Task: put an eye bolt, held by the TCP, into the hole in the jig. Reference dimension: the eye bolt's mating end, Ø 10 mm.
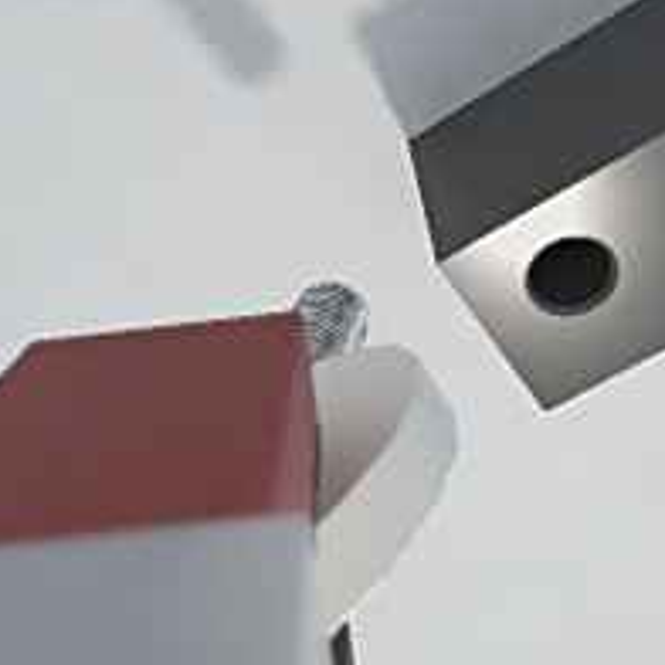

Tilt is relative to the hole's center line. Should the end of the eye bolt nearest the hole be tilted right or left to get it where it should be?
left
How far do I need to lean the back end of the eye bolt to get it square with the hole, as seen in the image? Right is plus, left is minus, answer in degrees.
10°
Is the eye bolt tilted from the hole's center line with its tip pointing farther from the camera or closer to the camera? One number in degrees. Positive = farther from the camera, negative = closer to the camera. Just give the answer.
+15
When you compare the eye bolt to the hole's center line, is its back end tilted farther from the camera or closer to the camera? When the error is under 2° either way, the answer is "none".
closer
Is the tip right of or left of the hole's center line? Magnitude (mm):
left, 31 mm
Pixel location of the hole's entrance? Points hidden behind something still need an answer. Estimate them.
[571, 276]
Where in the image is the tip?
[333, 315]
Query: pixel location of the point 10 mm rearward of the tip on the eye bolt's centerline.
[315, 346]
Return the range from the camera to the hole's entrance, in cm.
13.5 cm
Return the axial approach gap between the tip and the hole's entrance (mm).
2 mm
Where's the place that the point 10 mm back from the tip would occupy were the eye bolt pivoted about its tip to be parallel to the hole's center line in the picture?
[335, 363]
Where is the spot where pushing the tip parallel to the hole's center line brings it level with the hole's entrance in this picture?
[332, 309]
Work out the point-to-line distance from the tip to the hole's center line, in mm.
31 mm
